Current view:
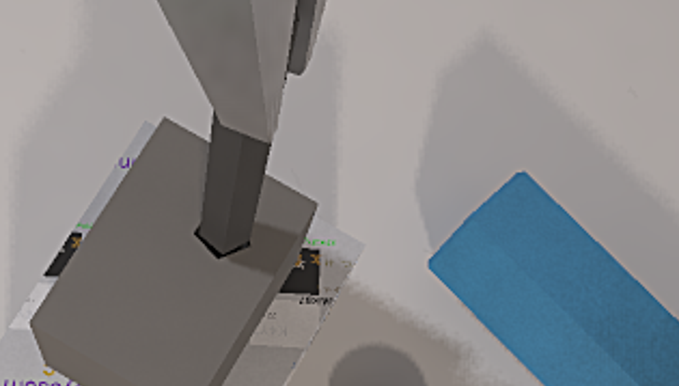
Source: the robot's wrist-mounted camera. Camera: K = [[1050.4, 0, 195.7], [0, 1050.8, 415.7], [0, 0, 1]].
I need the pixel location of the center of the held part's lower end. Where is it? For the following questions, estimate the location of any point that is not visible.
[225, 230]
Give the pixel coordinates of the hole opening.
[224, 231]
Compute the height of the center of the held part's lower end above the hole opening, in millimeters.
2.1
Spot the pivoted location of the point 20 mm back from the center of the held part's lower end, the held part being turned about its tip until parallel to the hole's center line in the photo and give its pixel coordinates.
[233, 182]
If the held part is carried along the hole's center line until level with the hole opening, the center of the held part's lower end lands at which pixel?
[224, 234]
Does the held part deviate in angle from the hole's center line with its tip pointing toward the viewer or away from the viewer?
Toward
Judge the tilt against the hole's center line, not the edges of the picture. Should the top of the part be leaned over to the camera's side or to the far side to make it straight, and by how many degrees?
To the camera's side, 3 degrees.
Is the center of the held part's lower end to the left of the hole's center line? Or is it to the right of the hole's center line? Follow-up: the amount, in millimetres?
0.2 mm right
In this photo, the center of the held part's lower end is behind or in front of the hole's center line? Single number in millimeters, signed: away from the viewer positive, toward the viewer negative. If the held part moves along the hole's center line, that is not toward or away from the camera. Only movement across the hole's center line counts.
-0.6
